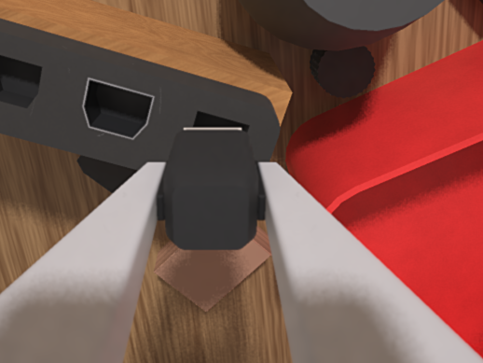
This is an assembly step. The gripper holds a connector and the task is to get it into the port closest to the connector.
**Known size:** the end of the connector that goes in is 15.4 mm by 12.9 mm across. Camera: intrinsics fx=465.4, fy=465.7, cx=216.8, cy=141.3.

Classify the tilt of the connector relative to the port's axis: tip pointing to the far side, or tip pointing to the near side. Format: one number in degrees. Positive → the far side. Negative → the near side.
2
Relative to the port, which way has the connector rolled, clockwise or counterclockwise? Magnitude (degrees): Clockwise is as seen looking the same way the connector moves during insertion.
counterclockwise, 16°
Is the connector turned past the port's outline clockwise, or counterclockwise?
counterclockwise
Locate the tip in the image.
(212, 150)
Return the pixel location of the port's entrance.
(217, 138)
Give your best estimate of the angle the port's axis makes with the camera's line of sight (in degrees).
20°
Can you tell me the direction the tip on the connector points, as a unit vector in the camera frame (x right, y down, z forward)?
[0.00, -0.31, 0.95]
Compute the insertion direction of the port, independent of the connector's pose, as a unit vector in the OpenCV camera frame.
[0.01, -0.35, 0.94]
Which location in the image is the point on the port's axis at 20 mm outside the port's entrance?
(216, 165)
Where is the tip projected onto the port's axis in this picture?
(217, 151)
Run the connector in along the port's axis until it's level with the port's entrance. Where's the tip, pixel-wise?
(213, 137)
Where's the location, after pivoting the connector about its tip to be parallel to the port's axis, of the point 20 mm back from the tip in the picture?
(211, 181)
